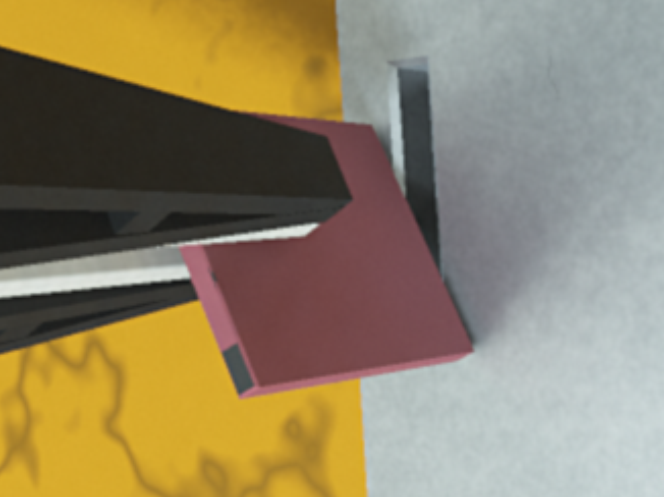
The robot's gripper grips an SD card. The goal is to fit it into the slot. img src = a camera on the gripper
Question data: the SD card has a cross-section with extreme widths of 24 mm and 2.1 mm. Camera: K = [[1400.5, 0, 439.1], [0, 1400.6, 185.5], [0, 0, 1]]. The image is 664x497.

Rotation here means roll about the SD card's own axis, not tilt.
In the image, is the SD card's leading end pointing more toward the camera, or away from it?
Away

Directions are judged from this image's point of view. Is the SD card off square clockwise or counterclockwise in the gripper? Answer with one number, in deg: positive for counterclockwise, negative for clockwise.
0
